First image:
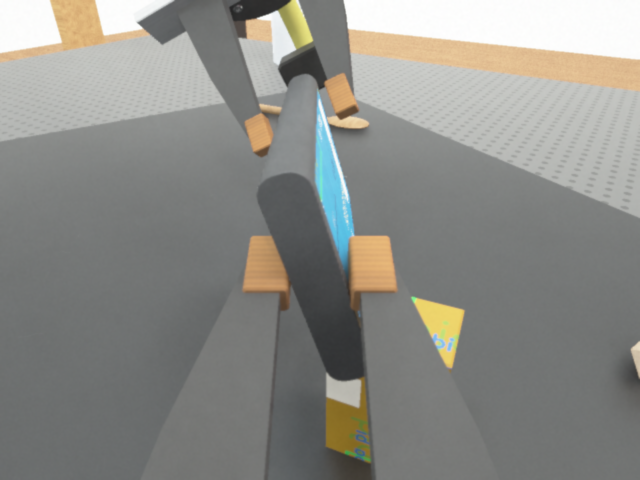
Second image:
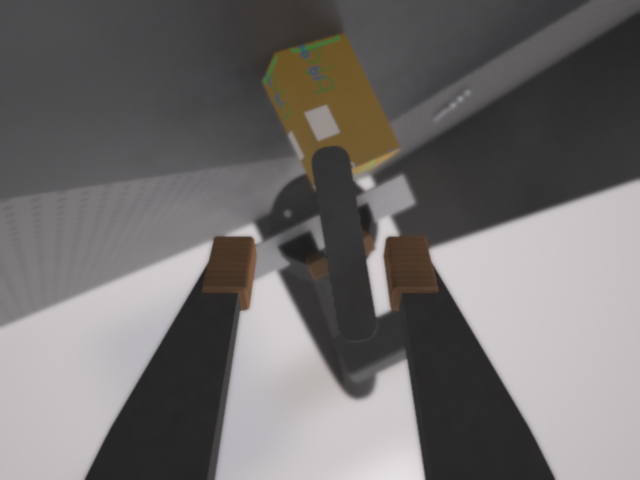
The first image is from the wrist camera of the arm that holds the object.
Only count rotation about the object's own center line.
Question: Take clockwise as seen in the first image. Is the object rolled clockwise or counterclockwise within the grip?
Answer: counterclockwise

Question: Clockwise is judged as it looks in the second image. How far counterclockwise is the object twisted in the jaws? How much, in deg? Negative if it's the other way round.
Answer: -17

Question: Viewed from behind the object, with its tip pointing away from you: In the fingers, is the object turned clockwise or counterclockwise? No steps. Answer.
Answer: counterclockwise
